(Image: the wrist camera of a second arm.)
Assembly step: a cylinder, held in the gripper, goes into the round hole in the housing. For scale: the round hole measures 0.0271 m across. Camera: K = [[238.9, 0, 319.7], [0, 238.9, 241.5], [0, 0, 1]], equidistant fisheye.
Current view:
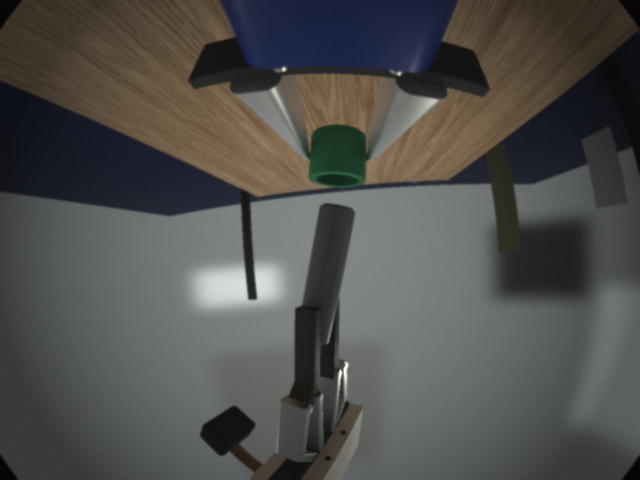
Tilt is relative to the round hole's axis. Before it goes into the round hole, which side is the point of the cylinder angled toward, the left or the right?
It's angled toward the right.
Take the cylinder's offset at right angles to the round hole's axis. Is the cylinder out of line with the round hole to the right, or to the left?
right
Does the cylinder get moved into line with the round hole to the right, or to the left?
left
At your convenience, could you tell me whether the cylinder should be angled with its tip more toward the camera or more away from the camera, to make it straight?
Away
